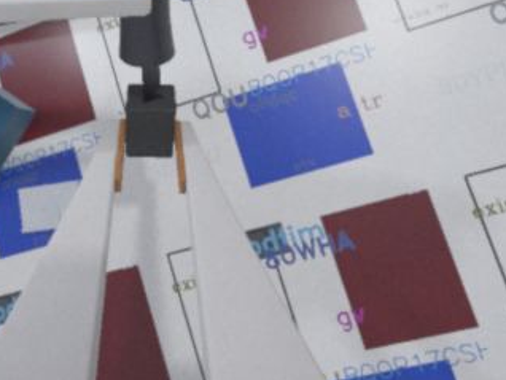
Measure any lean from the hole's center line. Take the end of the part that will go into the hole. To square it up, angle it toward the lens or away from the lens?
Toward the lens
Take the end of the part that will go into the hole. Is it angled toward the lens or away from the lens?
Away from the lens
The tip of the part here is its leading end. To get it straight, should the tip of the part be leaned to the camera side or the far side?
Lean it 8° to the camera side.
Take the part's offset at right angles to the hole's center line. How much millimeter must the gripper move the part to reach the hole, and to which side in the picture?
1.0 mm to the right
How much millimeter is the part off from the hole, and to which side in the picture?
1.0 mm to the left
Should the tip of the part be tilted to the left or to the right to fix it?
The tip should be tilted to the left.
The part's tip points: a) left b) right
b
